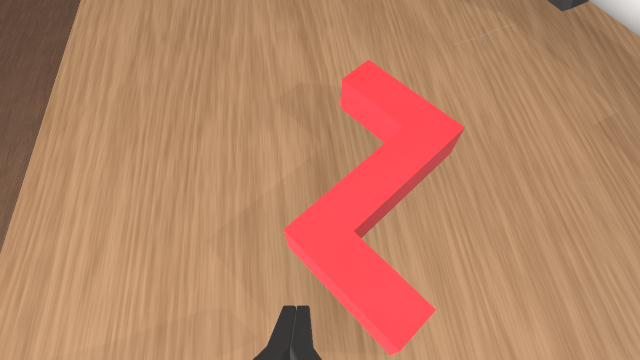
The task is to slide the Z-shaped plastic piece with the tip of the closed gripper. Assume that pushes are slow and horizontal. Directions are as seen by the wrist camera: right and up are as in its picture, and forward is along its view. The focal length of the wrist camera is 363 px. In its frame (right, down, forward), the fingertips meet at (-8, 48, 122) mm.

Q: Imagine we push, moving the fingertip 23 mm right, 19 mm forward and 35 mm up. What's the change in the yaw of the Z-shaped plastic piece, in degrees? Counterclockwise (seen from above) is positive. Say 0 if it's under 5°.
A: 0
